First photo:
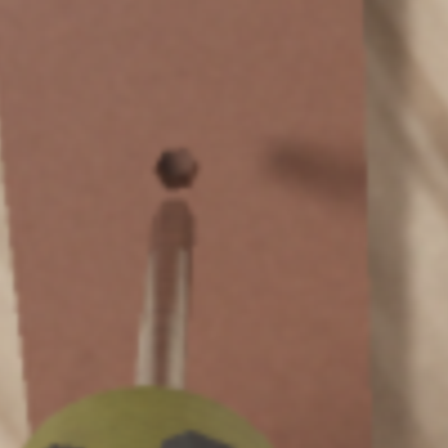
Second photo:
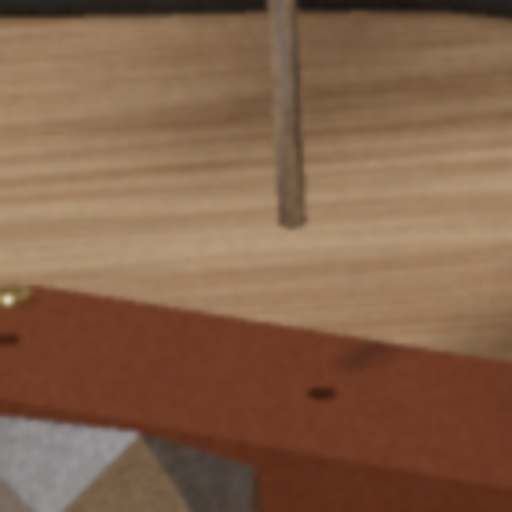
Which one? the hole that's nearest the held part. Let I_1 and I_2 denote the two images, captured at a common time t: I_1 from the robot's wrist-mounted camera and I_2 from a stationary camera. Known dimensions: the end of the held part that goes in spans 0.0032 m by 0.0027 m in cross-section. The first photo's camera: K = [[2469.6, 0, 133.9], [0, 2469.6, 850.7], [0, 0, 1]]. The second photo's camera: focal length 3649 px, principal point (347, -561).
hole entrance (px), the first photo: (176, 169)
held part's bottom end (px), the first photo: (173, 217)
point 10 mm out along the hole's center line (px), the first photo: (179, 211)
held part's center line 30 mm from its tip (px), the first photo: (160, 381)
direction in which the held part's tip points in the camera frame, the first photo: [0.04, -0.56, 0.83]
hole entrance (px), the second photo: (322, 393)
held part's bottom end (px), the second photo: (292, 225)
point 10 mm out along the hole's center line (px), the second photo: (320, 310)
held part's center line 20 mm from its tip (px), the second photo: (285, 57)
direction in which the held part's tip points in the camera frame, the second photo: [0.04, 0.97, 0.23]
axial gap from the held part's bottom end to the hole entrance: 19.8 mm
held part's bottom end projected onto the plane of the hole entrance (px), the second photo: (296, 391)
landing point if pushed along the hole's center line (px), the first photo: (168, 132)
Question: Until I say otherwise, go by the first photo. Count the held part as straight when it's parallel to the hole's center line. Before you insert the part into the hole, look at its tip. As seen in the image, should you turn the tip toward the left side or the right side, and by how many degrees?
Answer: The left side, 2.7 degrees
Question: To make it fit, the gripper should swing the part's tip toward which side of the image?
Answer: Left
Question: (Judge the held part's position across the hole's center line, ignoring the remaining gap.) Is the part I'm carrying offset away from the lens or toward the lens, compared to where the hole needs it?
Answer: It's offset toward the lens.
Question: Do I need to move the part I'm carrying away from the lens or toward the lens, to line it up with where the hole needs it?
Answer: I need to move it away from the lens.
